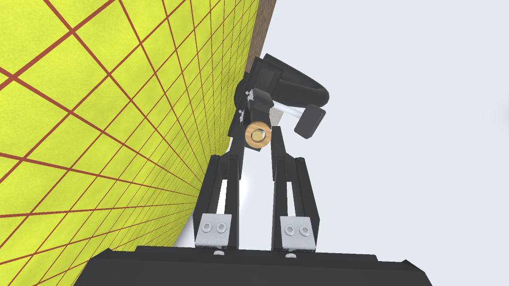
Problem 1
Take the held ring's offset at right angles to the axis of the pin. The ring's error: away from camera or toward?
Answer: Toward the camera.
